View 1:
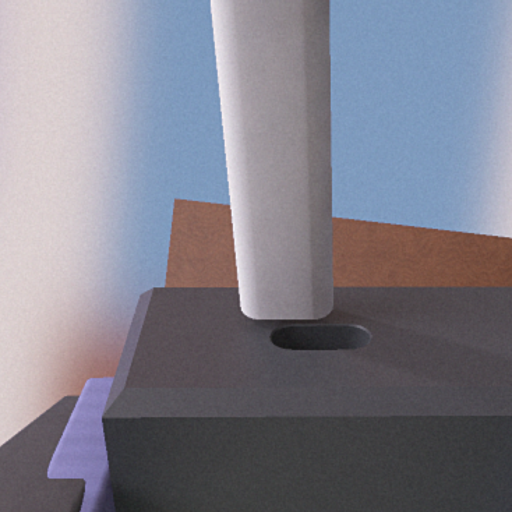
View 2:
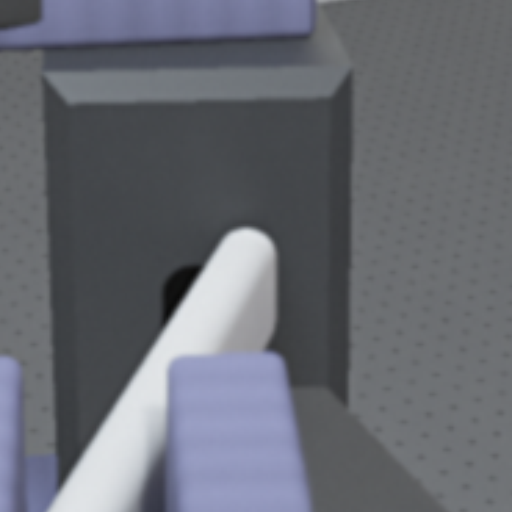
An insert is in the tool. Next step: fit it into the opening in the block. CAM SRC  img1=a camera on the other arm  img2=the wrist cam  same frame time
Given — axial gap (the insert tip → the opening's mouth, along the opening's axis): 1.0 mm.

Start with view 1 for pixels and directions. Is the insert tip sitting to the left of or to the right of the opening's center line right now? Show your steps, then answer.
Leading end at [287, 304], opening at [320, 336]
Gap along the axis ≈ 1.0 mm
Pushed straight in, it lands at [287, 316]
Its miss has a component of 32.8 px left
Scale that way ≈ 12.98 px/mm
Offset = 32.8 / 12.98 = 2.5 mm
So: Left
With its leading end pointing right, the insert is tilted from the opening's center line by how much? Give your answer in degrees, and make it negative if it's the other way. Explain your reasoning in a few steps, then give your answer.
Leading end at [287, 304]
20 mm back along its center line: [274, 77]
If it were straight, that would be at [278, 45]
The difference has a component of 3.9 px left
At about 15.21 px/mm, that's 3.9 / 15.21 = 0.3 mm
Its back end leans asin(0.3 / 20) = 1° that way, so its leading end points right
So: 1
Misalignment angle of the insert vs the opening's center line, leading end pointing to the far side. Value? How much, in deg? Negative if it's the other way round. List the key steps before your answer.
If it were straight, the insert would be seen about 61° from end-on
It's seen about 47° from end-on
Its back end leans 61 - 47 = 14° to the near side, so its leading end points to the far side
So: 14
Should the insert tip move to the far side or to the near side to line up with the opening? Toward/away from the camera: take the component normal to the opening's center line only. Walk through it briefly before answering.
View 1: leading end at [287, 304], opening at [320, 336]
View 2: leading end at [247, 289], opening at [193, 327]
Let g be the gap along the axis, d the offset away from view 1's camera, and s the offset to the right in view 1
s ≈ -2.5 mm
In view 1 it looks 2.5 mm out along the axis: 0.86 g + 0.51 d + 0.01 s = 2.5
In view 2 it looks 3.4 mm across the axis (right is positive): 1.0 d - 0.09 s = 3.4
Solving: g = 1.1 mm, d = 3.2 mm
So: Near side
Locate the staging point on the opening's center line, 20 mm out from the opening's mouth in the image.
[317, 75]
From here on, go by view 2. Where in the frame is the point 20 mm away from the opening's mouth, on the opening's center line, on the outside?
[213, 458]
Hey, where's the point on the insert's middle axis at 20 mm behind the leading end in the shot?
[176, 412]
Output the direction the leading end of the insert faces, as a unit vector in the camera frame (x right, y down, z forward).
[0.20, -0.33, 0.92]
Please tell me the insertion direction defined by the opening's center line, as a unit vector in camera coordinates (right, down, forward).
[-0.05, -0.34, 0.94]
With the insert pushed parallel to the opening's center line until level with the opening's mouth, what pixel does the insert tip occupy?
[245, 283]
